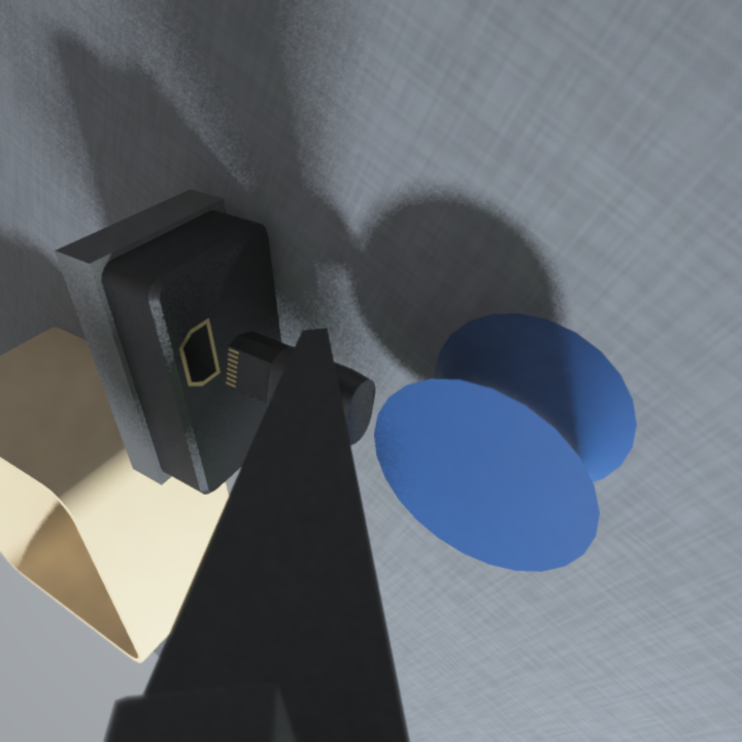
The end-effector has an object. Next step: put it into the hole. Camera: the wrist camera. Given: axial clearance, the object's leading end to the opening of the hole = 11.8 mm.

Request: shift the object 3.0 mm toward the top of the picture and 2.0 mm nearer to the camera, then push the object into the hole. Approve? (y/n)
No. That move goes the wrong way. Twist the object 18° anticlockwise, as seen from its tail end. Shift the object 3.0 mm toward the bottom of the picture and 2.0 mm nearer to the camera. Then push it straight in.

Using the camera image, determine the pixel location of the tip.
(237, 361)

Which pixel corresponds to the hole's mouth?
(199, 356)

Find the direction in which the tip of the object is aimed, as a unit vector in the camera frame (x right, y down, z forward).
[-0.84, -0.32, 0.43]

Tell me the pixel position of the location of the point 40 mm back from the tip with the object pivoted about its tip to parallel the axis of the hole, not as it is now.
(353, 410)
